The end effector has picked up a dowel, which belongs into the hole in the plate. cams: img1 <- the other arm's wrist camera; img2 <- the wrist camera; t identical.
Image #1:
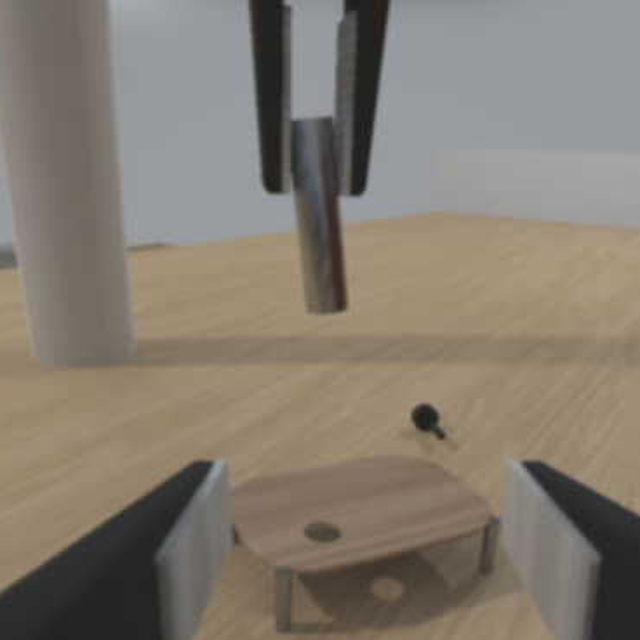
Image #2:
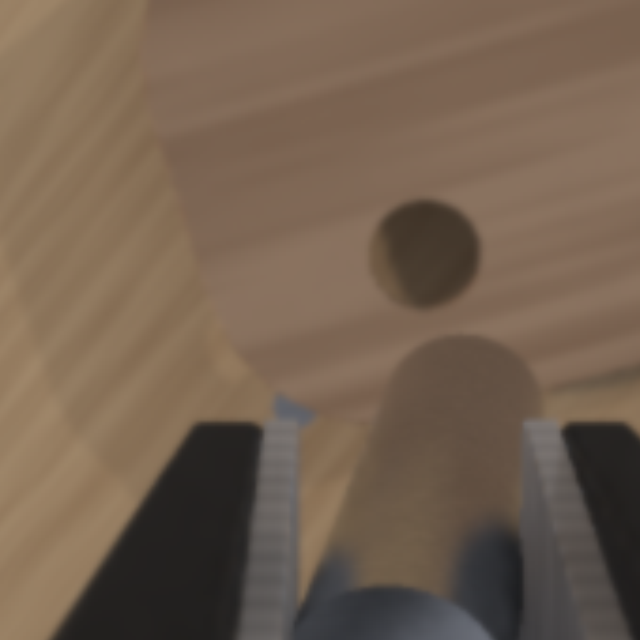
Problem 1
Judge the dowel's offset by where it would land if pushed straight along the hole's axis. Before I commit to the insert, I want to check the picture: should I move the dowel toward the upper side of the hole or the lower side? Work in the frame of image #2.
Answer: Move it toward the lower side in the picture.
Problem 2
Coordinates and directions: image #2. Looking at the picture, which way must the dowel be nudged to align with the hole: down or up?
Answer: Down
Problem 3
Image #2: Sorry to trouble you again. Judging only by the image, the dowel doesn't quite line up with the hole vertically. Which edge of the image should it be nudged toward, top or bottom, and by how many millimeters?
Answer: Bottom, 4 mm
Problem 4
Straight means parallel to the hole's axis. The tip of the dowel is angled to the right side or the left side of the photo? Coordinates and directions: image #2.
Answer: It is angled to the right side.
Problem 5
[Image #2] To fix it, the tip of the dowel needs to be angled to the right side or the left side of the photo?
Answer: It needs to be angled to the left side.
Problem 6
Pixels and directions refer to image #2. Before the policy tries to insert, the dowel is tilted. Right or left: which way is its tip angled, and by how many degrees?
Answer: Right, 8 degrees
